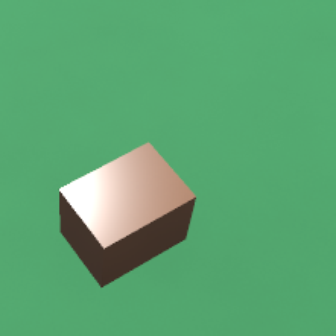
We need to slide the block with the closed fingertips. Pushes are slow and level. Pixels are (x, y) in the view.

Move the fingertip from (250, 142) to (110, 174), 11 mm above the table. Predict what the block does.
It slides, and turns counterclockwise by about 45° (seen from above).
